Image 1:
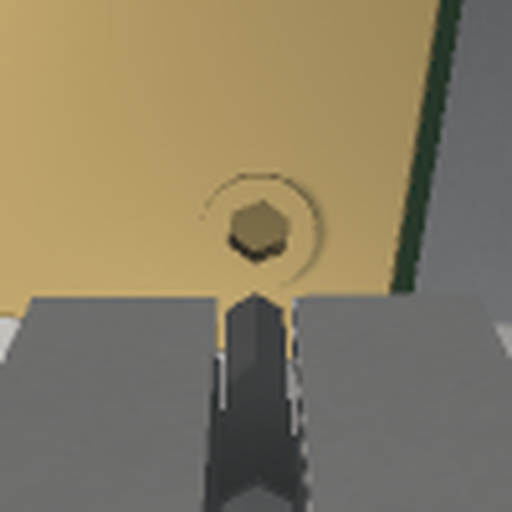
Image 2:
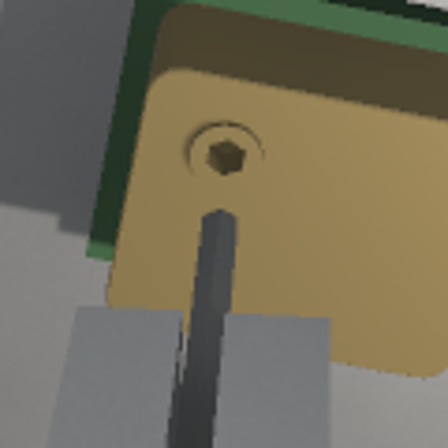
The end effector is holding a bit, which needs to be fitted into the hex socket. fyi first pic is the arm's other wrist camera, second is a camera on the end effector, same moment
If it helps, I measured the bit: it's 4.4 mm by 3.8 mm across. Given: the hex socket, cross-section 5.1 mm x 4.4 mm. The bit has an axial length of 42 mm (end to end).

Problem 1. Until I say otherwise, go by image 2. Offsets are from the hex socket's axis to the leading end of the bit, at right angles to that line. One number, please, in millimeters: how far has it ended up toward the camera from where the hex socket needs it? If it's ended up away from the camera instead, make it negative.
+2.6 mm

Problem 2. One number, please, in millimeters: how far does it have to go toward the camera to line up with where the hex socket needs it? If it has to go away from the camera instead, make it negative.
-2.6 mm

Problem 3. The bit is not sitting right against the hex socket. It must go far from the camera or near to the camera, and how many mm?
Far from the camera, by 2.6 mm.

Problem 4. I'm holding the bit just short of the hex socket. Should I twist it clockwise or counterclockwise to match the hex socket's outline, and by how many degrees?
Clockwise, 9.4 degrees.
